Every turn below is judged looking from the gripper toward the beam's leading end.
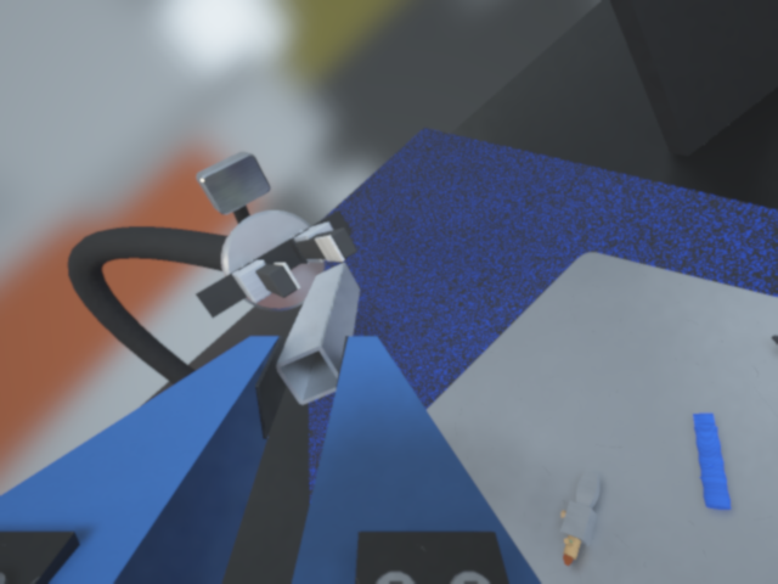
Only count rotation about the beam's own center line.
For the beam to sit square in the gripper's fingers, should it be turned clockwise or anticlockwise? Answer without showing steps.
Clockwise
